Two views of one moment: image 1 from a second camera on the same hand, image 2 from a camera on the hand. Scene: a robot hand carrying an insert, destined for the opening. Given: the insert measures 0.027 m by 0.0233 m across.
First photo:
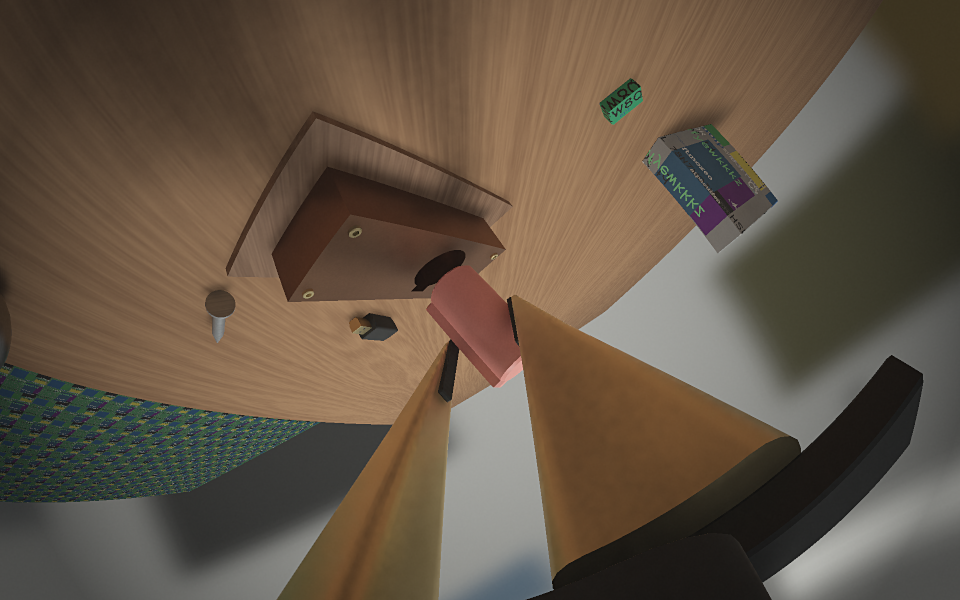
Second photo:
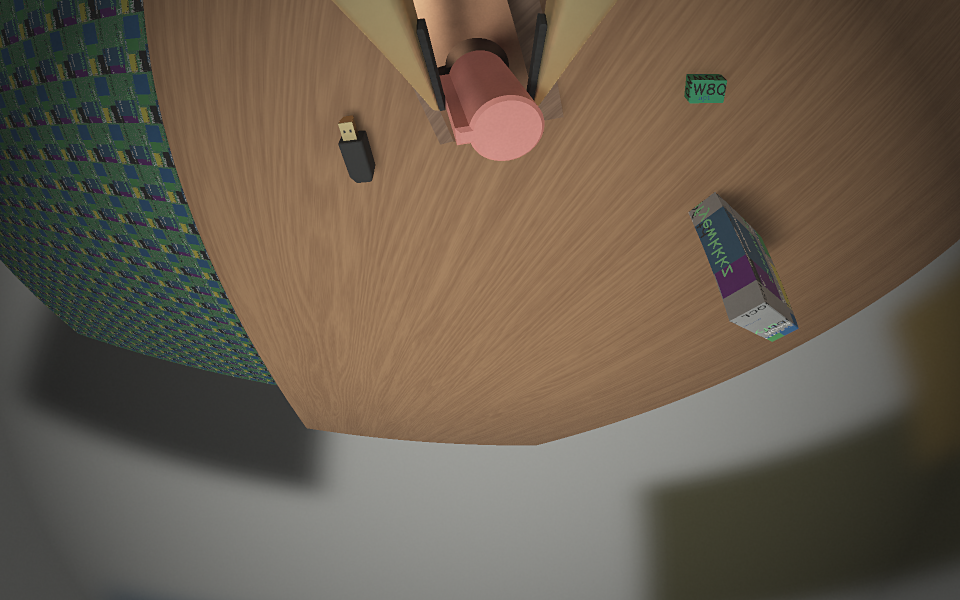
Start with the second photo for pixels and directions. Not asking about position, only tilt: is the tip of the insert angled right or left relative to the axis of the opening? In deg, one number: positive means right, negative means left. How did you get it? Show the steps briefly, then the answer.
Tip at (477, 76)
30 mm back along its center line: (495, 106)
If it were straight, that would be at (478, 112)
The difference has a component of 16.8 px right
At about 3.03 px/mm, that's 16.8 / 3.03 = 5.5 mm
Its tail end leans asin(5.5 / 30) = 11° that way, so its tip points left
Answer: -11
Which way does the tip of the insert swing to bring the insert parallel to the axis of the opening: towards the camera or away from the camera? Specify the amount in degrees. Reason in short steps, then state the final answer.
Tip at (477, 76)
30 mm back along its center line: (495, 106)
If it were straight, that would be at (478, 112)
The difference has a component of 4.8 px towards the camera
At about 2.5 px/mm, that's 4.8 / 2.5 = 1.9 mm
Its tail end leans asin(1.9 / 30) = 4° that way, so its tip points away from the camera
Answer: 4° towards
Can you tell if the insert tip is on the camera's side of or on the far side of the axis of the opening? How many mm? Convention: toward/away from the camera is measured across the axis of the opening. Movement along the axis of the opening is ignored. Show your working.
The second photo: tip at (477, 76), opening at (477, 65)
The first photo: tip at (450, 283), opening at (440, 268)
Let g be the gap along the axis, d the offset away from the second photo's camera, and s the offset to the right in the second photo
s ≈ 0.2 mm
In the second photo it looks 4.3 mm out along the axis: 0.4 g + 0.92 d = 4.3
In the first photo it looks 8.0 mm out along the axis: 0.92 g + 0.39 d - 0.08 s = 8.0
Solving: g = 8.3 mm, d = 1.1 mm
Answer: 1.1 mm to the far side
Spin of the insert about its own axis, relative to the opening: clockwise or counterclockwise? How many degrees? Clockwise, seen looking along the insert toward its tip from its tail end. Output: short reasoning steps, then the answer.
Across its tip, its midline runs from (447, 80) to (508, 72)
Matched to the opening, that would run from (448, 86) to (507, 66)
So it's rolled about 14° clockwise
Answer: 14° clockwise
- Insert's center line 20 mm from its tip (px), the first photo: (480, 315)
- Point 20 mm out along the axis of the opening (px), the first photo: (463, 305)
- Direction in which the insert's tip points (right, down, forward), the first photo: [-0.64, -0.68, 0.35]
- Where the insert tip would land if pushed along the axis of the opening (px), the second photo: (477, 68)
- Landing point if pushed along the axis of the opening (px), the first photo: (441, 269)
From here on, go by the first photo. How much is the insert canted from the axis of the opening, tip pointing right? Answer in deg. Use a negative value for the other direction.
-10
